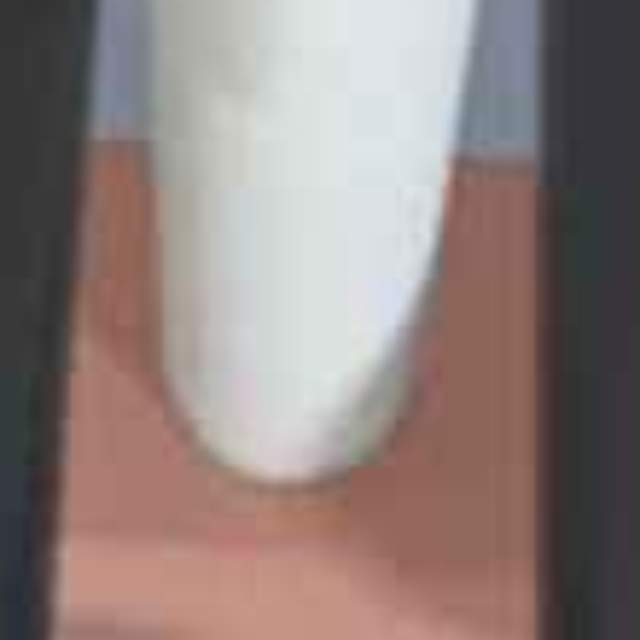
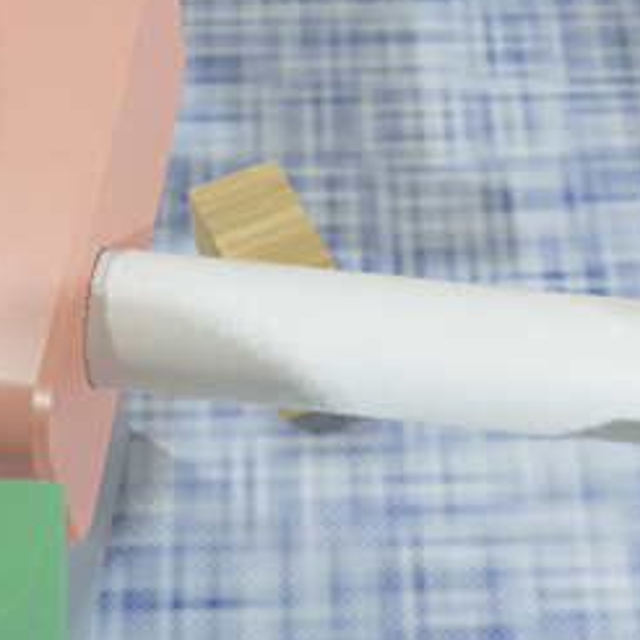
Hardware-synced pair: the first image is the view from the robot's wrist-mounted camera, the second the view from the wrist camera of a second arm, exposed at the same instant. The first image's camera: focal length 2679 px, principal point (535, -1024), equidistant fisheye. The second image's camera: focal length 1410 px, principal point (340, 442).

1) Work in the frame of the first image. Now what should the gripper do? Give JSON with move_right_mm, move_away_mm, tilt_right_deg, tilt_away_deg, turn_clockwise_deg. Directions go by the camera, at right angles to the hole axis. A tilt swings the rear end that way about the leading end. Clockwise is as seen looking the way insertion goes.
{"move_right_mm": 0.1, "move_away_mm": 0.0, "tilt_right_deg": -1, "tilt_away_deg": 0, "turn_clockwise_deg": 0}
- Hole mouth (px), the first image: (289, 372)
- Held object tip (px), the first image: (288, 371)
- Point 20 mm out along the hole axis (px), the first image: (292, 266)
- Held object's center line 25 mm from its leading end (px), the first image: (296, 237)
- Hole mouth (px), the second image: (101, 318)
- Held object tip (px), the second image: (103, 318)
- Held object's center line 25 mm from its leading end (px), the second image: (300, 338)
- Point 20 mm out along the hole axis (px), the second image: (259, 333)
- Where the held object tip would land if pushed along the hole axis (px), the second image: (101, 317)
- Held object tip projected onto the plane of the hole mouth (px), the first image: (288, 372)
